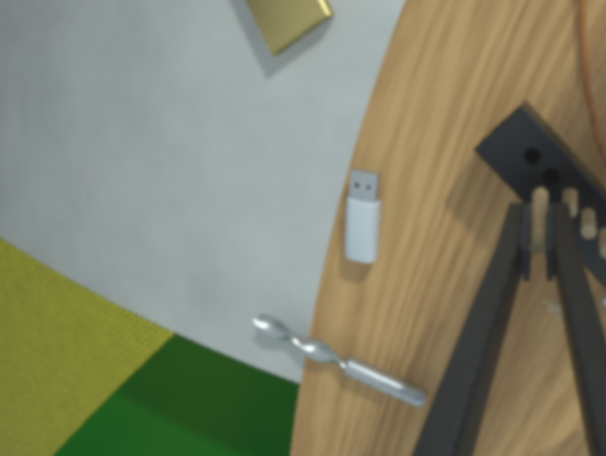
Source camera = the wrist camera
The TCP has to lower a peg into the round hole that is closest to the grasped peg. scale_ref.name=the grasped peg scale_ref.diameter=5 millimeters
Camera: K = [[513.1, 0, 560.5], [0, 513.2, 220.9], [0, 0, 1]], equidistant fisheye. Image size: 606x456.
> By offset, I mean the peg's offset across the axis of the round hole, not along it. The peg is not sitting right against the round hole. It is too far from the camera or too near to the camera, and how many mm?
Too far from the camera, by 2.1 mm.
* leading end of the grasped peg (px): (540, 189)
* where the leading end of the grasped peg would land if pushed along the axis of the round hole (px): (542, 180)

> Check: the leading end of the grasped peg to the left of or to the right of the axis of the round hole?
left
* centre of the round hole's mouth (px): (551, 176)
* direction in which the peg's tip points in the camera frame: [0.00, -0.65, 0.76]
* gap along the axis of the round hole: 10.2 mm
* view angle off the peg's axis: 37 degrees

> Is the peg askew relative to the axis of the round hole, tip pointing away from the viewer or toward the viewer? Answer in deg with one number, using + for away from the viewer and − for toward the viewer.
-20

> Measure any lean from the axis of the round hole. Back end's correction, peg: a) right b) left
b

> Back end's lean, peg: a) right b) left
a
